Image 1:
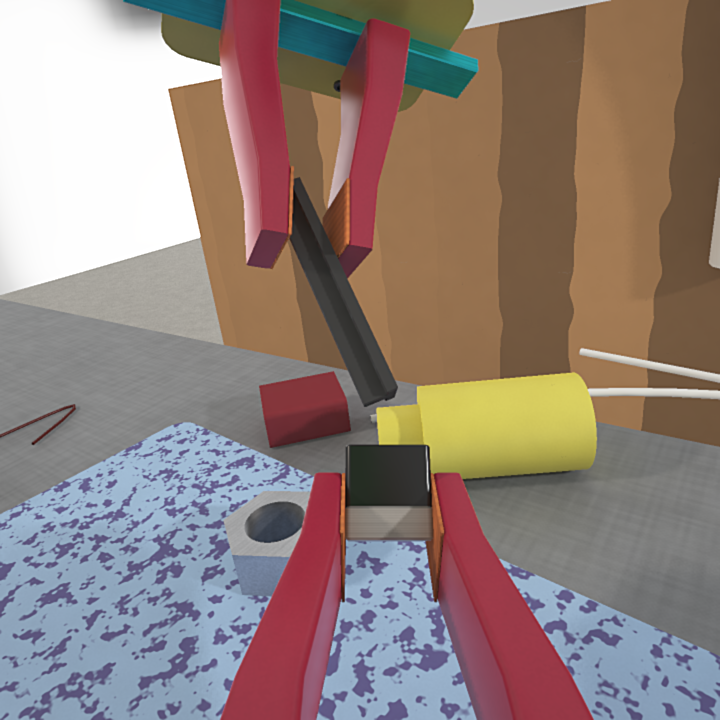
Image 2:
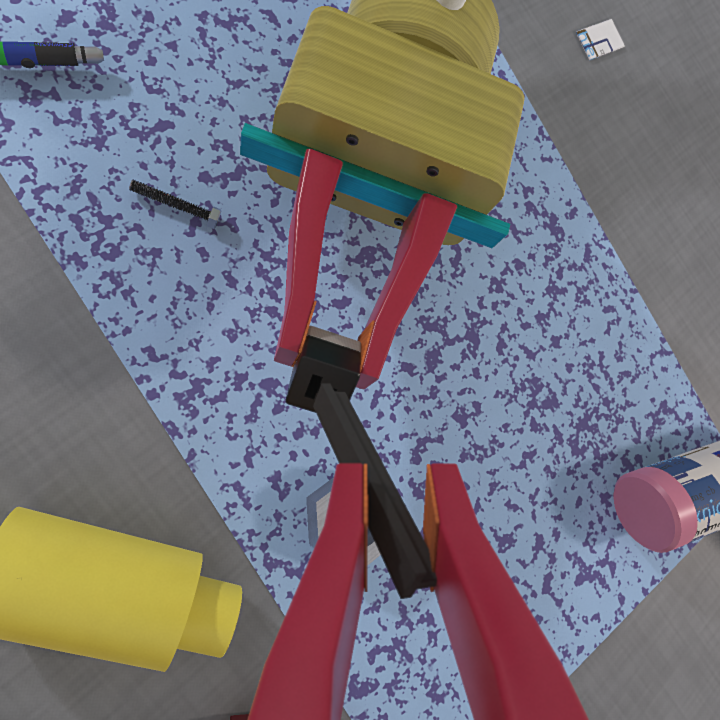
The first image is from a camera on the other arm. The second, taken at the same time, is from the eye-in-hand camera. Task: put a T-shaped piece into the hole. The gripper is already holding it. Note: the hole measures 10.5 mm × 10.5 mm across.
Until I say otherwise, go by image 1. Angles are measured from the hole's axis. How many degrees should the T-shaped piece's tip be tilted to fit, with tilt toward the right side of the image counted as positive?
-23°
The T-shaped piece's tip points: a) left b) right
b
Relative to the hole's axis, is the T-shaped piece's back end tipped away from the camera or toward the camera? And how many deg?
Toward, 2 degrees
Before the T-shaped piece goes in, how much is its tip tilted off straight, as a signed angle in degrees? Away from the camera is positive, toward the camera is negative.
+2°
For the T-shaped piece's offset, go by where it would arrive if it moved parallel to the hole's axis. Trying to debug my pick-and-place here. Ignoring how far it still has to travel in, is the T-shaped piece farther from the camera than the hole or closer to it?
Closer
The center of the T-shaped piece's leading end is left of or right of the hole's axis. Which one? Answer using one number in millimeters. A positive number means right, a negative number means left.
-1
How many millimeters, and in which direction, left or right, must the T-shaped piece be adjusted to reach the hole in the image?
1 mm, right
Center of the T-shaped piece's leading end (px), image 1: (381, 399)
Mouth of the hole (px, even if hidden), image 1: (385, 451)
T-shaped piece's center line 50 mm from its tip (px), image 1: (313, 251)
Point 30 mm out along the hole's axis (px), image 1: (384, 351)
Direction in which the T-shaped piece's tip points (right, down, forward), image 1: [0.40, 0.87, -0.28]
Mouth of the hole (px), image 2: (322, 389)
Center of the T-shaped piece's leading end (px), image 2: (330, 394)
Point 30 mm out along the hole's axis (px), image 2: (314, 442)
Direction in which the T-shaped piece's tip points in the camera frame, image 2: [-0.35, -0.59, 0.73]
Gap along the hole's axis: 13 mm
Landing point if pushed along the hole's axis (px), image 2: (332, 373)
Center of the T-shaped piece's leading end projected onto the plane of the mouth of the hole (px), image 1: (381, 446)
